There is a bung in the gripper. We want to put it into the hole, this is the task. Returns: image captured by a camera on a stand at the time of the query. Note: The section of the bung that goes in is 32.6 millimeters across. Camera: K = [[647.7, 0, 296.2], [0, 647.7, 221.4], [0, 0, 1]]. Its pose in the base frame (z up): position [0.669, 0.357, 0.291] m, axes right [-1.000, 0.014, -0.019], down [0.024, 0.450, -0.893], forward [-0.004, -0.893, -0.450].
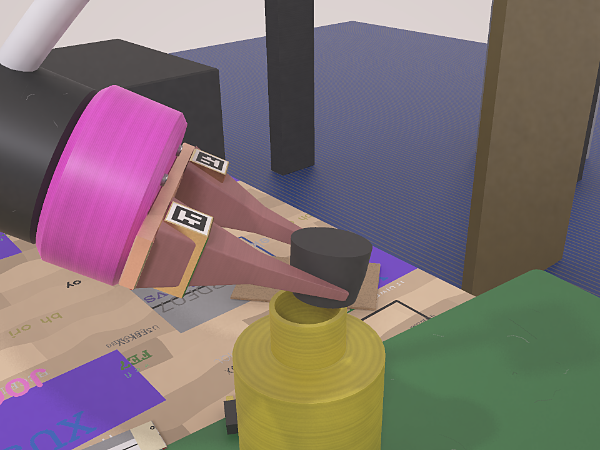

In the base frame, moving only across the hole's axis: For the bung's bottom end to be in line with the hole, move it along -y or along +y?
-y

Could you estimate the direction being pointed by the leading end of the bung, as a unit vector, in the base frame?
[0.14, 0.14, -0.98]

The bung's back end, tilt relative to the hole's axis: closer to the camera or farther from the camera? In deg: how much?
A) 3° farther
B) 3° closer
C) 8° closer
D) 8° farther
D

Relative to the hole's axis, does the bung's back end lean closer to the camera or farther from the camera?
farther

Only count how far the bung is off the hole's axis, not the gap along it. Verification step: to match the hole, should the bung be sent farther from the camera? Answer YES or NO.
YES

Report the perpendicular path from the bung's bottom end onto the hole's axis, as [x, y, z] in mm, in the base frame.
[6.3, -33.6, 0.0]

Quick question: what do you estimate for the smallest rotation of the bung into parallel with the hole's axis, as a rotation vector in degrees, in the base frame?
[-8, 8, 0]

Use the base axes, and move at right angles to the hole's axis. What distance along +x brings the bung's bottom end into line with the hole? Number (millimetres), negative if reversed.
6.3
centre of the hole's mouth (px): (307, 304)
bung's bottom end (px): (324, 293)
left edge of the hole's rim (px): (274, 304)
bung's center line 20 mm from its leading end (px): (330, 250)
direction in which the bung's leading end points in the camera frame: [-0.12, 0.94, 0.32]
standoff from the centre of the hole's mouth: 28.0 mm
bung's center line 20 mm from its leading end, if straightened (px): (324, 253)
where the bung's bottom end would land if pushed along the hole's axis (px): (324, 346)
